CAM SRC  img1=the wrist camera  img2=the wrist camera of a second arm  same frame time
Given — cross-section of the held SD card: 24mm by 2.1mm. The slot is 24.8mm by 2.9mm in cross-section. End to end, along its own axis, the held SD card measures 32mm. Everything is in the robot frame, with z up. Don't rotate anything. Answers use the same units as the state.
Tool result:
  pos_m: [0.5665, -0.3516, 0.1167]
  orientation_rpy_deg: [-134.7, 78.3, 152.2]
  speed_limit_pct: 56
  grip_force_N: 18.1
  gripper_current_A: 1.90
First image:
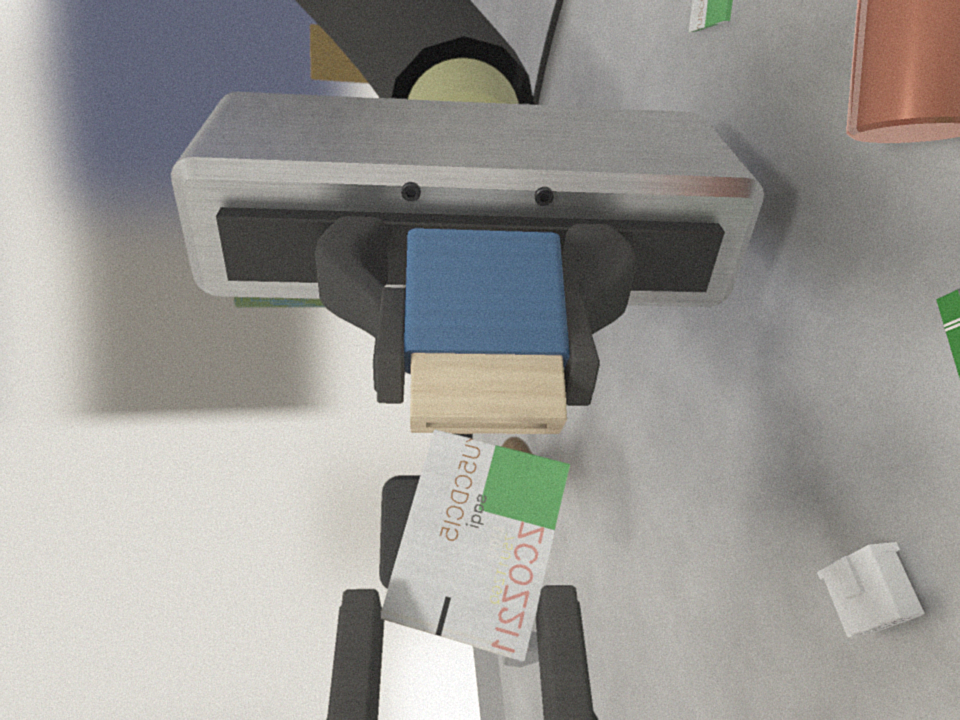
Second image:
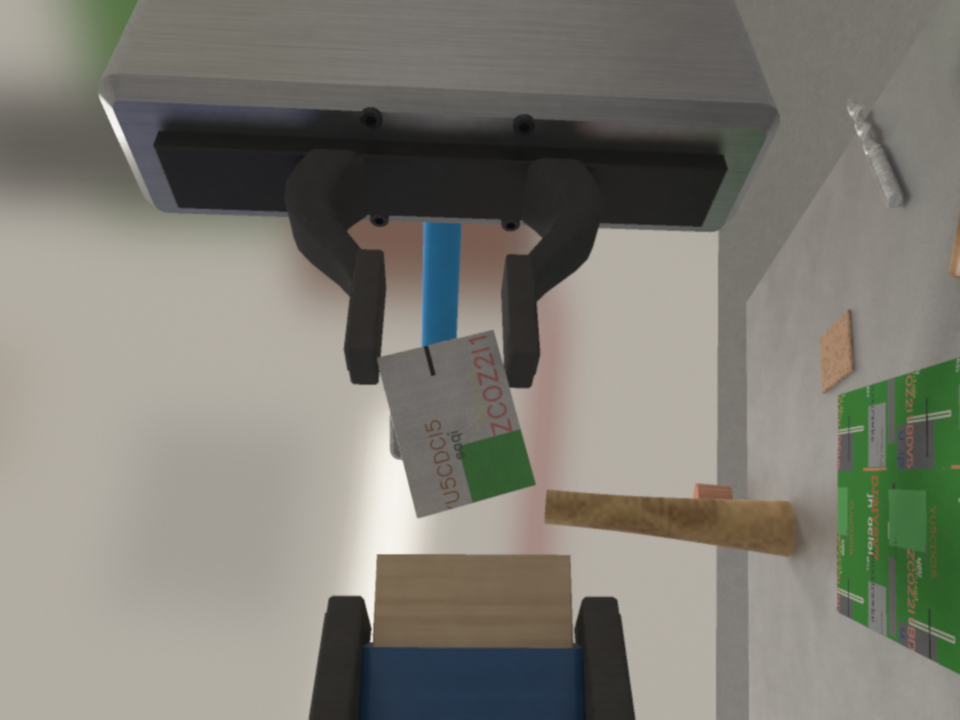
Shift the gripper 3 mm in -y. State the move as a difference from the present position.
[0.0000, -0.0030, 0.0000]

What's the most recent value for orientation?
[-134.7, 78.3, 152.2]
